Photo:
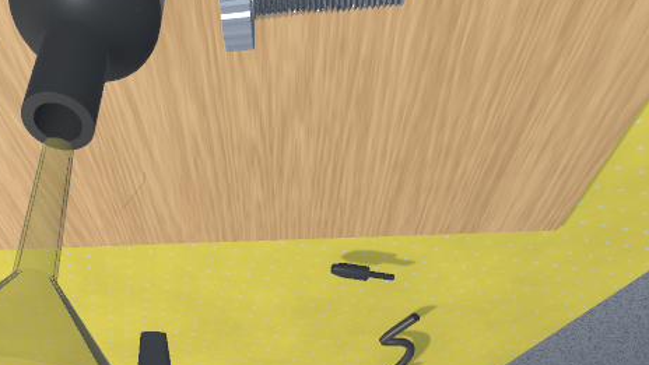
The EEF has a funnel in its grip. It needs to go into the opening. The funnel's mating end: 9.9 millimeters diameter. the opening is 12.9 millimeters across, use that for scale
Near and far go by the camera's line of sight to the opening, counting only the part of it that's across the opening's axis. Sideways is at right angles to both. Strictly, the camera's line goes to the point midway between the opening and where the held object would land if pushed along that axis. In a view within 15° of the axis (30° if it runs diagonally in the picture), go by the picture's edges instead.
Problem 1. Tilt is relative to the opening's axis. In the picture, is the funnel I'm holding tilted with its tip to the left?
Yes
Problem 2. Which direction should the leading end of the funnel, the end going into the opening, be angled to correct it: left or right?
right
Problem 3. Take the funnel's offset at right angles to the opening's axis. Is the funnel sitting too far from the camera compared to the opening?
No
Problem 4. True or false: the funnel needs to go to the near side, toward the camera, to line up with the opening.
False
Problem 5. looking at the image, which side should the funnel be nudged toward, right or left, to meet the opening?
left
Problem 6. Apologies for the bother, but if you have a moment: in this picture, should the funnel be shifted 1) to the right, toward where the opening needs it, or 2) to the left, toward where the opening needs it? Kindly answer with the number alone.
2
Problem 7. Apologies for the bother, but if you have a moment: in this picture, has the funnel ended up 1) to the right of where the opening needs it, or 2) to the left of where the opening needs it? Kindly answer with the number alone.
1
